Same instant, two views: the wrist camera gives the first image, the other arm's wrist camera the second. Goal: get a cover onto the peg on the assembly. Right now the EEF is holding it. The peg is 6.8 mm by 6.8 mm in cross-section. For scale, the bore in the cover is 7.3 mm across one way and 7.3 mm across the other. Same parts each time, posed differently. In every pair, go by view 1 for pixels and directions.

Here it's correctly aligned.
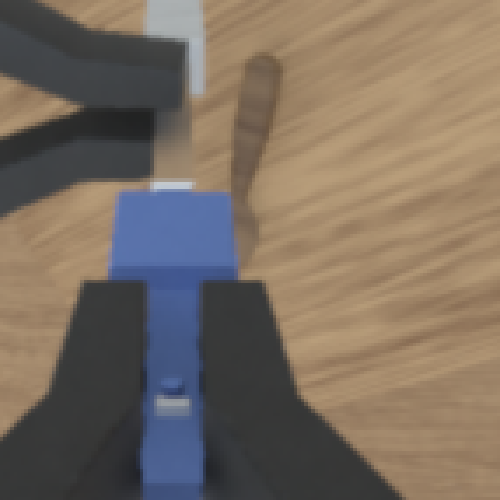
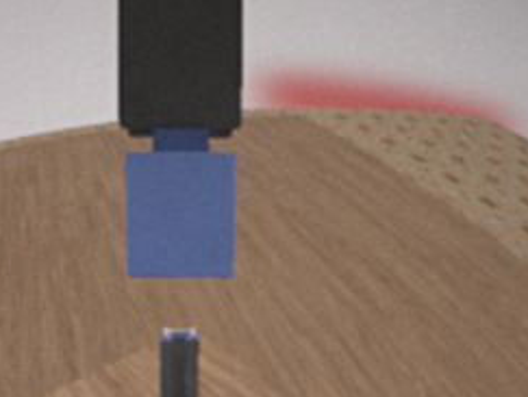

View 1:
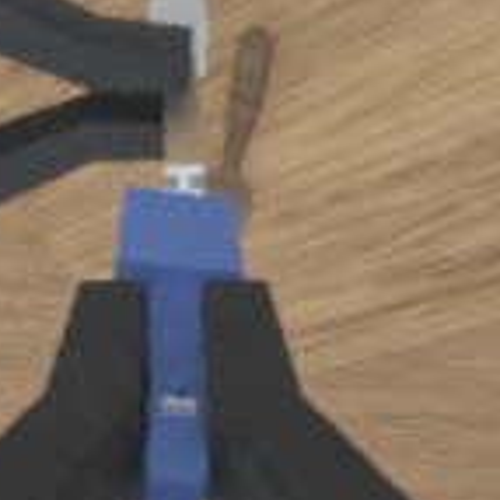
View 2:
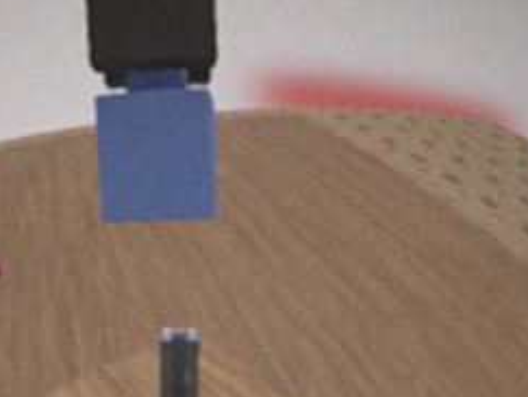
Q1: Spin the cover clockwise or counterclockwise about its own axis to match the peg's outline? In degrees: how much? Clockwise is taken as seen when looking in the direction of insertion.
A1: counterclockwise, 7°
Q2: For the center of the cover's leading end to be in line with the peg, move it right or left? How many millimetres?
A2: right, 2 mm
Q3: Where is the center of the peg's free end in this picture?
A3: [186, 184]
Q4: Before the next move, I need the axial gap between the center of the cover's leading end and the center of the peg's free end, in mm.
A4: 20 mm

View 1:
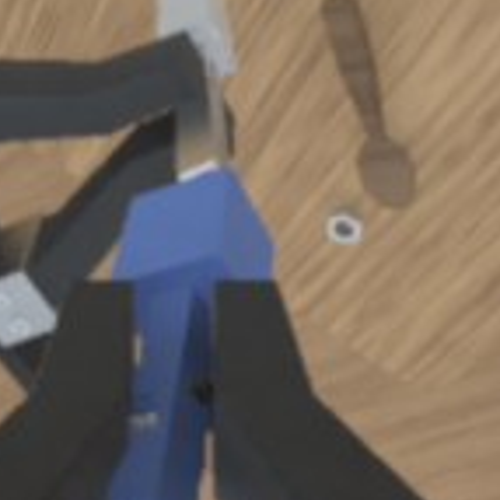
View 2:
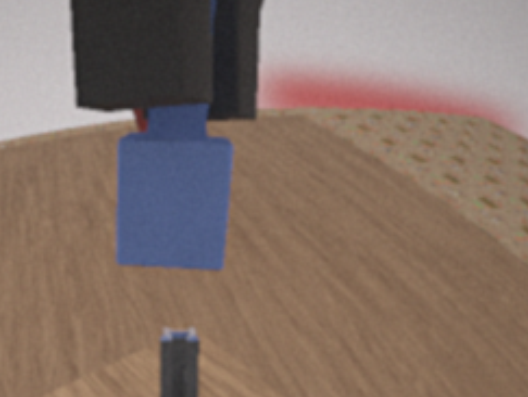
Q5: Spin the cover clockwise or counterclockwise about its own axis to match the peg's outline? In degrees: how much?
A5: counterclockwise, 1°
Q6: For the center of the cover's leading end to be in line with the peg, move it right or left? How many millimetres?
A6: right, 1 mm
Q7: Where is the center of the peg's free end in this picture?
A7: [205, 186]
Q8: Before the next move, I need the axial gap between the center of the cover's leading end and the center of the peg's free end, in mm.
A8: 14 mm

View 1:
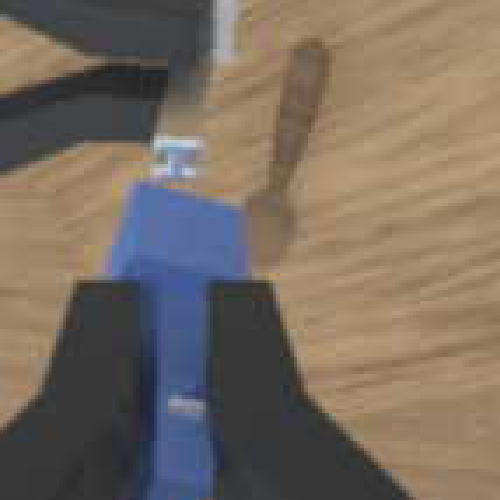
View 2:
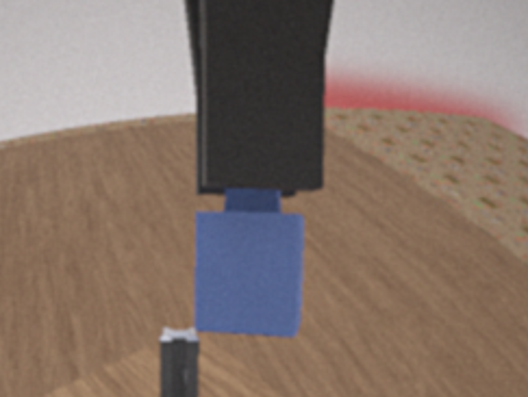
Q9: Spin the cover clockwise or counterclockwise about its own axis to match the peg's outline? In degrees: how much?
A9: counterclockwise, 16°
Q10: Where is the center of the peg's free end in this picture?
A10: [176, 162]
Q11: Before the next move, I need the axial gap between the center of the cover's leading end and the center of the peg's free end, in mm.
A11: 1 mm

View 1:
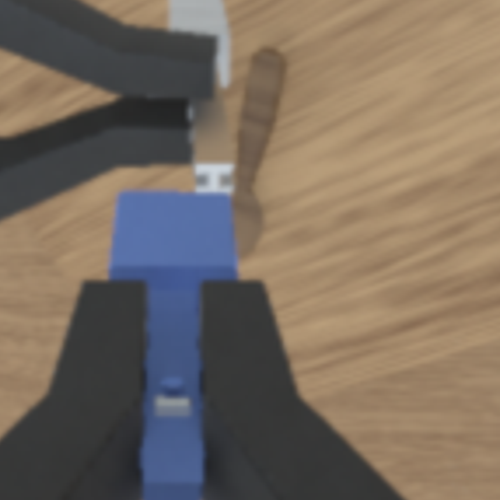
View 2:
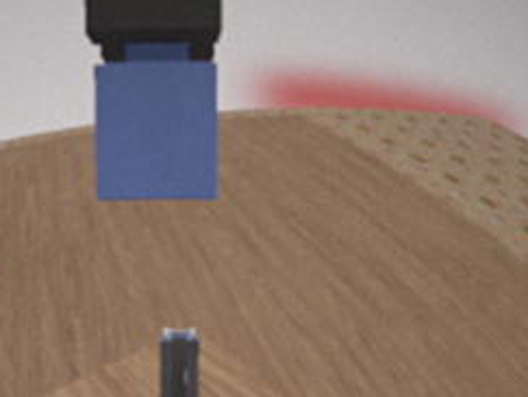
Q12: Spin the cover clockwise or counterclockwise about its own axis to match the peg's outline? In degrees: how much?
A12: 0°
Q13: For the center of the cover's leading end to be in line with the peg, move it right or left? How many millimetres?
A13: right, 7 mm
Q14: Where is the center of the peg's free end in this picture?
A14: [215, 183]
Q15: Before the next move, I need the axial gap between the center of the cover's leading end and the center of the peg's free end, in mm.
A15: 23 mm

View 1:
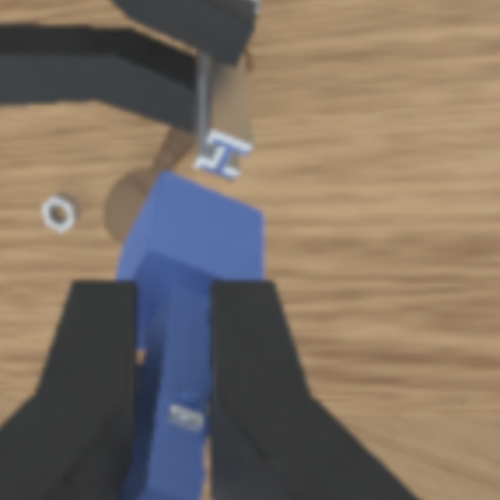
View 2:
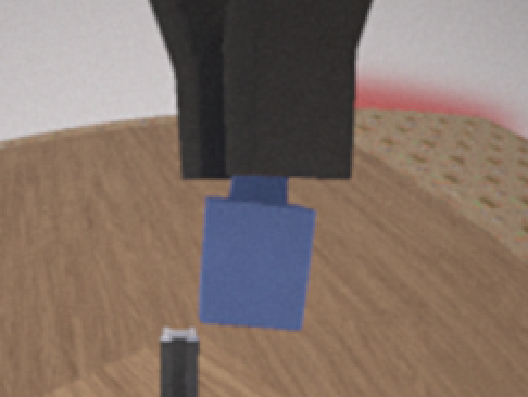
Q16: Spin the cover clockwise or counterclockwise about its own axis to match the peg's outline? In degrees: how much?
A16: counterclockwise, 1°
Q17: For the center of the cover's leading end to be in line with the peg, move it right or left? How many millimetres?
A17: right, 5 mm
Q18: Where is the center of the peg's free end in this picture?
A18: [223, 159]
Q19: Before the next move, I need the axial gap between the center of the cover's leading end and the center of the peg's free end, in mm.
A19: 3 mm
